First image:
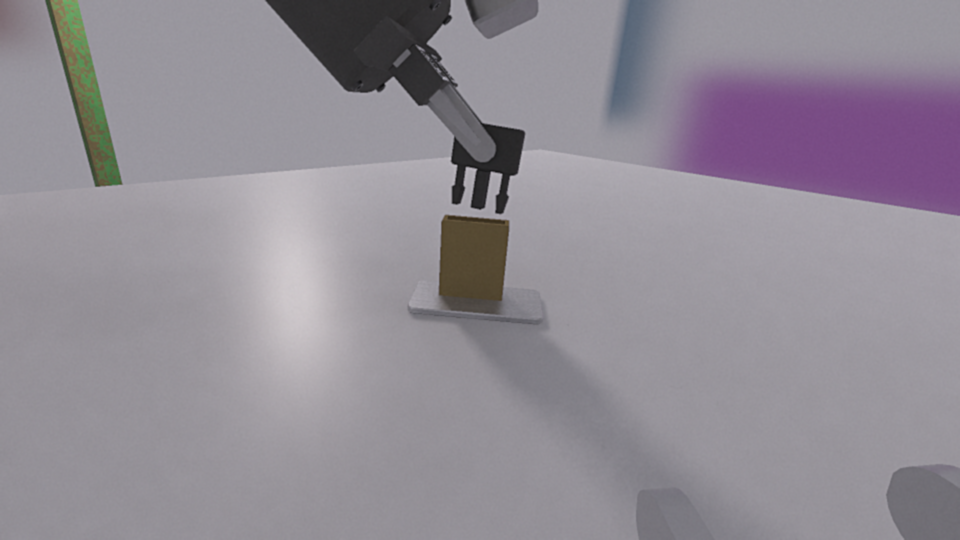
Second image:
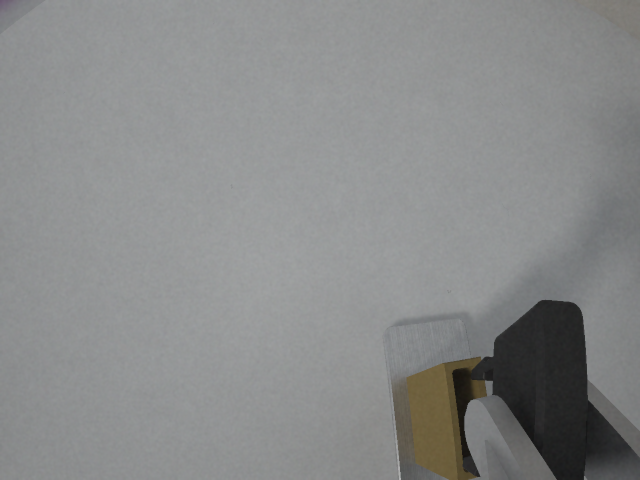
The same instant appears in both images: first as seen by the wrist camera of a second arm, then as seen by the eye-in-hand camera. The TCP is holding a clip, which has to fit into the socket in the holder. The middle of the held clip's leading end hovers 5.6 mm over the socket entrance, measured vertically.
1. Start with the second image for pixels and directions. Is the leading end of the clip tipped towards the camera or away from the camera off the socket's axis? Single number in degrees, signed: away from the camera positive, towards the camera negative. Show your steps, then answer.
If it were straight, the clip would be seen about 26° from end-on
It's seen about 20° from end-on
Its rear end leans 26 - 20 = 6° towards the camera, so its leading end points away from the camera
Answer: 6
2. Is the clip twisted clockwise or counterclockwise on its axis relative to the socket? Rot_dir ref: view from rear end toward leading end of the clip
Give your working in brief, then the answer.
Across its leading end, its midline runs from (475, 468) to (483, 369)
Matched to the socket, that would run from (487, 466) to (472, 370)
So it's rolled about 15° clockwise
Answer: Clockwise
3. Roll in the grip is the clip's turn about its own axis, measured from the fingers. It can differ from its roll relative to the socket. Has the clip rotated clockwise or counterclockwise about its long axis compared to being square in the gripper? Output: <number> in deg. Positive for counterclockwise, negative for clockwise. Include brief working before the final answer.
Across its leading end, its midline runs from (475, 468) to (483, 369)
Square in the fingers, that would run from (487, 466) to (471, 370)
So it's rolled about 15° clockwise
Answer: -15
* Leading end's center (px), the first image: (477, 208)
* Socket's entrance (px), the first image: (476, 220)
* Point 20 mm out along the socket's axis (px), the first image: (479, 177)
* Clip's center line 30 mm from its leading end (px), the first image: (488, 141)
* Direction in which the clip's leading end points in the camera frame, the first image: [-0.17, 0.94, 0.29]
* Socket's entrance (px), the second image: (471, 419)
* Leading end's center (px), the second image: (480, 418)
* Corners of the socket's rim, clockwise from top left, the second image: (451, 369), (475, 365), (488, 466), (463, 473)
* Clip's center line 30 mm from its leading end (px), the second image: (542, 404)
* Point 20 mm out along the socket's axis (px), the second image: (510, 419)
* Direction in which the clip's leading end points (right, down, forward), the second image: [0.09, 0.51, 0.85]
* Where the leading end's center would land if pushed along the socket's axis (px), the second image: (470, 418)
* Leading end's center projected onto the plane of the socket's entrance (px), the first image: (476, 220)
